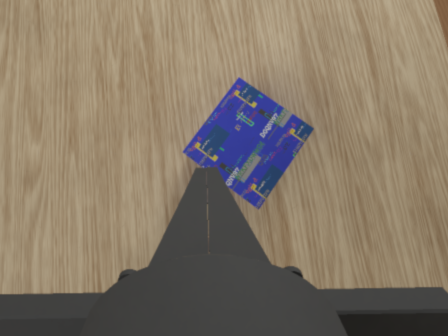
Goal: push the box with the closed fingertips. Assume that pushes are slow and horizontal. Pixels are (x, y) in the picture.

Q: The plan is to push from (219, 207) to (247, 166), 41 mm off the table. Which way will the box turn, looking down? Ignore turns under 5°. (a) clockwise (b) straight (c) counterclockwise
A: c

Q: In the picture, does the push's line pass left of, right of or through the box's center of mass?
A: Right of it

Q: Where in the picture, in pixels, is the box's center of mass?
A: (242, 144)

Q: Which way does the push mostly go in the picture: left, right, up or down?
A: up
